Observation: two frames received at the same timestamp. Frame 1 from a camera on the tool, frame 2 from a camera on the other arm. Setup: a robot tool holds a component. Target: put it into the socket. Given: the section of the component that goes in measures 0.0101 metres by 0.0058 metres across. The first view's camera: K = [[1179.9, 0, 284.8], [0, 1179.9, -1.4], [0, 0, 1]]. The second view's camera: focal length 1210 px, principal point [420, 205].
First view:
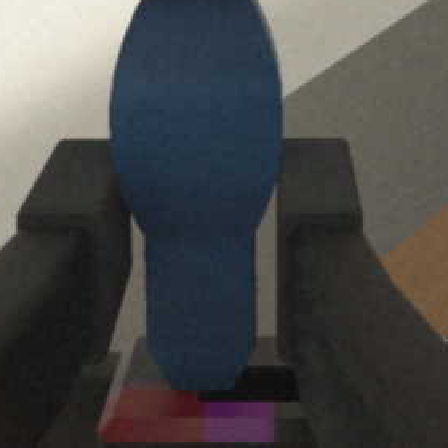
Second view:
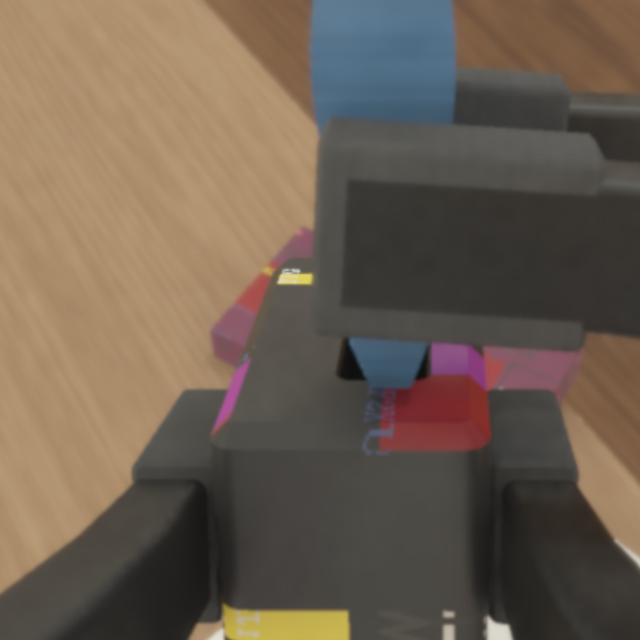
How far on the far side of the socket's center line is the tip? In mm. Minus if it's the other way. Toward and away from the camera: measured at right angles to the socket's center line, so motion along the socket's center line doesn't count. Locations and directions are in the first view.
-0.5

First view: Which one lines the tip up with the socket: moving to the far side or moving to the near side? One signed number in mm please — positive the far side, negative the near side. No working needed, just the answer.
+0.5

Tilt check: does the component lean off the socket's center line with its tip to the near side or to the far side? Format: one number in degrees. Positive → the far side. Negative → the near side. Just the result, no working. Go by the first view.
0

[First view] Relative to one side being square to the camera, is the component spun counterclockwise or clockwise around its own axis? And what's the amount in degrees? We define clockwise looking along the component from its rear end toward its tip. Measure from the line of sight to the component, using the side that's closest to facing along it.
4° clockwise
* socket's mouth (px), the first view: [259, 383]
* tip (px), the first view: [203, 382]
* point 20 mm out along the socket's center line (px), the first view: [258, 178]
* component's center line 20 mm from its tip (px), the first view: [200, 176]
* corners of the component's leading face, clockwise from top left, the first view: [174, 375], [233, 374], [232, 390], [172, 390]
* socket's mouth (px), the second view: [385, 349]
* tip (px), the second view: [391, 372]
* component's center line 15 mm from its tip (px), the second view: [389, 192]
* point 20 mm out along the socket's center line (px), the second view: [381, 117]
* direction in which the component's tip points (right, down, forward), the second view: [0.01, 0.95, 0.30]
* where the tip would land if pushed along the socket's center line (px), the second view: [392, 376]
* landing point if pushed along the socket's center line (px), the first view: [203, 386]

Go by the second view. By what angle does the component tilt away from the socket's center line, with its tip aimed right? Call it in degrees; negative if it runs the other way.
0
